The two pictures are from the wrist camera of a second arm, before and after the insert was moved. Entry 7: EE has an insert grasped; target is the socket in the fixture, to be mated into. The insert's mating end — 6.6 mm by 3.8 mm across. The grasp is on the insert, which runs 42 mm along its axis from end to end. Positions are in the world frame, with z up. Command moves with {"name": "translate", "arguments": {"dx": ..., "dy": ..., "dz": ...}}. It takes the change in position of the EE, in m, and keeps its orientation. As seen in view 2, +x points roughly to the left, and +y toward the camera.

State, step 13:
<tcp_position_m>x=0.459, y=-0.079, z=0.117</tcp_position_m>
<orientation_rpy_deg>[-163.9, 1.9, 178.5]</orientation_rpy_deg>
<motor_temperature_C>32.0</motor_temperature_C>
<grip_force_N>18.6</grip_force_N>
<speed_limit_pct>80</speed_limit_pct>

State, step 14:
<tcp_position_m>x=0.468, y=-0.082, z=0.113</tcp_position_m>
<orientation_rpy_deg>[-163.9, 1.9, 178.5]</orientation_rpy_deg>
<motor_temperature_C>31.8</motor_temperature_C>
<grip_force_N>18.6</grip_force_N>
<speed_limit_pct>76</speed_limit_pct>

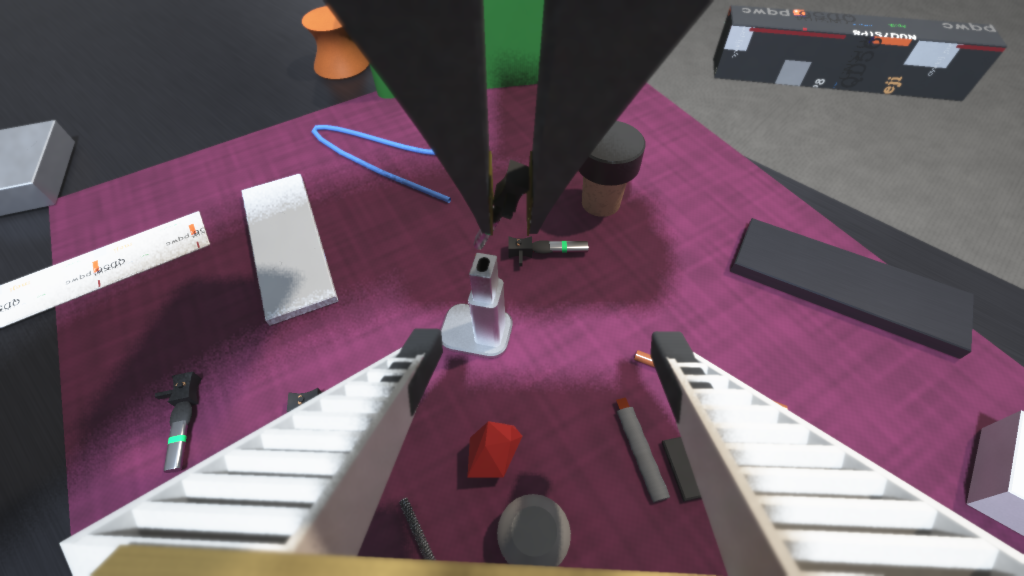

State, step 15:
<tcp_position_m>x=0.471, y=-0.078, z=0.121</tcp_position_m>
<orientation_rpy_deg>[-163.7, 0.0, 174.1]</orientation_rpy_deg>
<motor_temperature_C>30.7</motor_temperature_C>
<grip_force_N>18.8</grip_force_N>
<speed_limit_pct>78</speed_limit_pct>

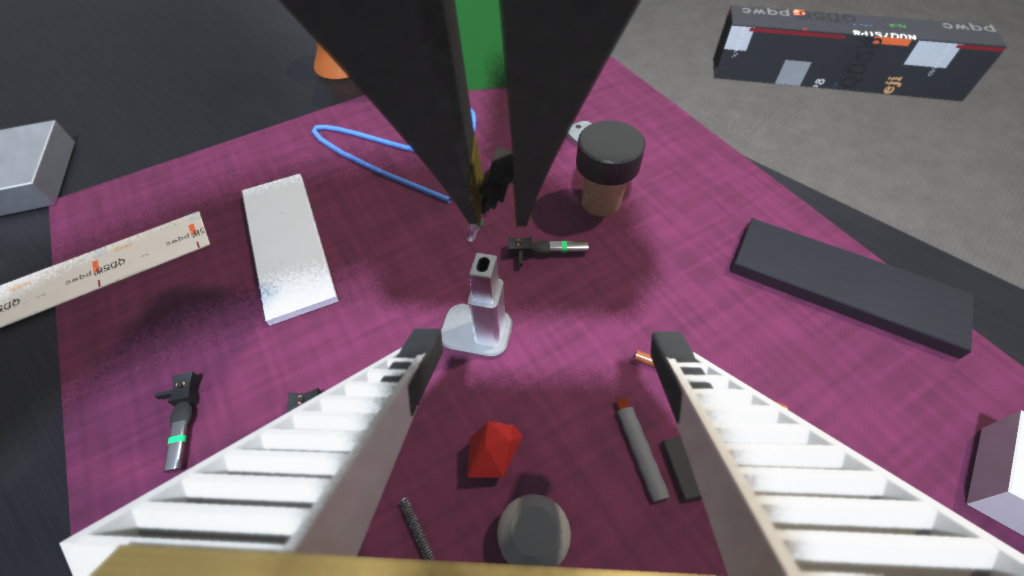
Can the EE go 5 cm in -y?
{"name": "translate", "arguments": {"dx": 0.000, "dy": -0.050, "dz": 0.000}}
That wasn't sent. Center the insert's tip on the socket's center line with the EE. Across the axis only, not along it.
{"name": "translate", "arguments": {"dx": -0.003, "dy": 0.001, "dz": 0.000}}
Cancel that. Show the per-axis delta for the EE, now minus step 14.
x=0.003, y=0.004, z=0.008
